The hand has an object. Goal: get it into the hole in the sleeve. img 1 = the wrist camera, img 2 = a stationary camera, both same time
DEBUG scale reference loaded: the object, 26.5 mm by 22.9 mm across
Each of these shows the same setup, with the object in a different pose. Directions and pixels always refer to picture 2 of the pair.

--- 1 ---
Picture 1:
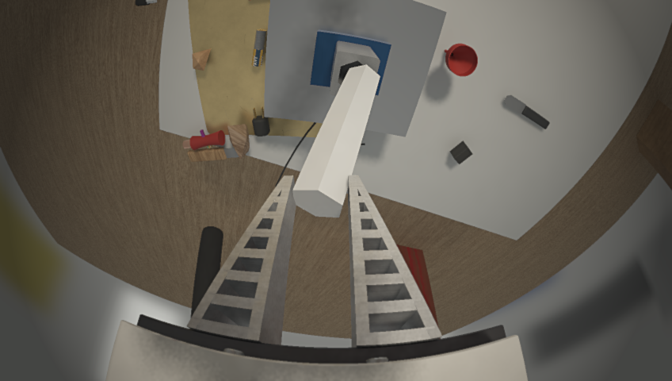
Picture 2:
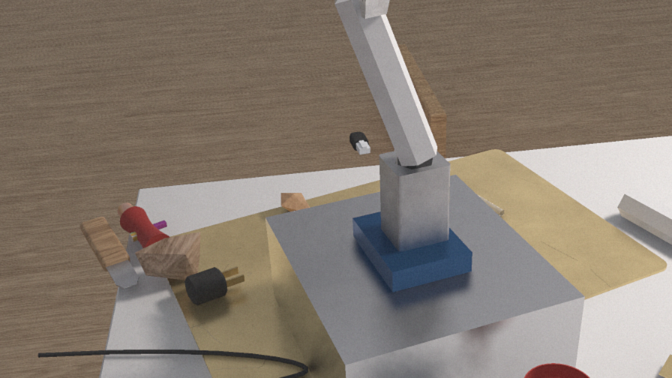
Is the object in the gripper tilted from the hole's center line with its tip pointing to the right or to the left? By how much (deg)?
Right, 20°
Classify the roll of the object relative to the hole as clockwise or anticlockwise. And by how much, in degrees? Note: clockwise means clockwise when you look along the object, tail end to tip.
Anticlockwise, 1°
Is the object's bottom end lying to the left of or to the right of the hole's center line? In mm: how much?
Right, 3.4 mm
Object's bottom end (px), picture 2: (419, 156)
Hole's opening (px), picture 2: (414, 159)

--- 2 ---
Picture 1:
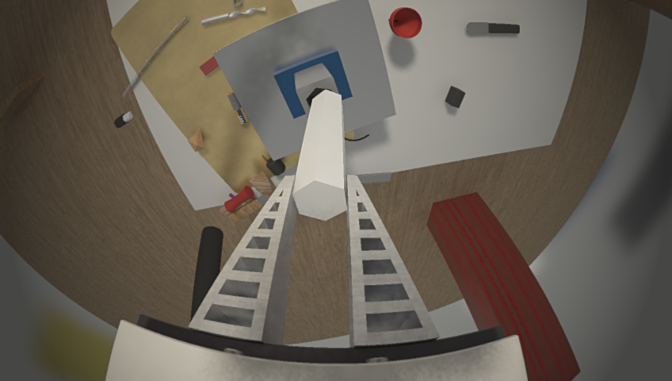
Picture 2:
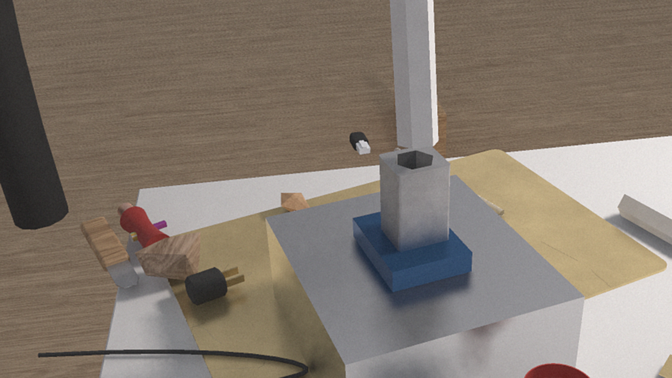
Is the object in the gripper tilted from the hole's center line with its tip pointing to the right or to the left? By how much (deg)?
Right, 2°
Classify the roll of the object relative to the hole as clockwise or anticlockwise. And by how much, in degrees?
Clockwise, 10°
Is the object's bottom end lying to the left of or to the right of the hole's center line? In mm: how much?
Right, 2.4 mm
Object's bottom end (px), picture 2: (418, 143)
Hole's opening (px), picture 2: (414, 159)

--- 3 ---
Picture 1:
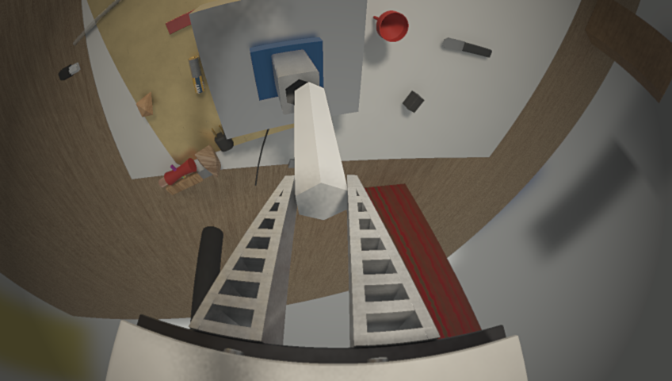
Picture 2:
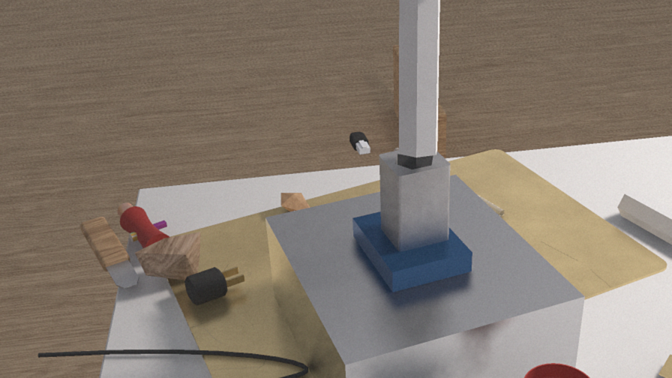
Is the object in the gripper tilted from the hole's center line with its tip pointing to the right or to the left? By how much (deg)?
Left, 1°
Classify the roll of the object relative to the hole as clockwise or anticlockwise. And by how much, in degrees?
0°
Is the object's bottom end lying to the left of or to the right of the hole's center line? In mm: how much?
Right, 2.6 mm
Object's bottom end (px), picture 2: (418, 151)
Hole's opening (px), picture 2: (414, 159)
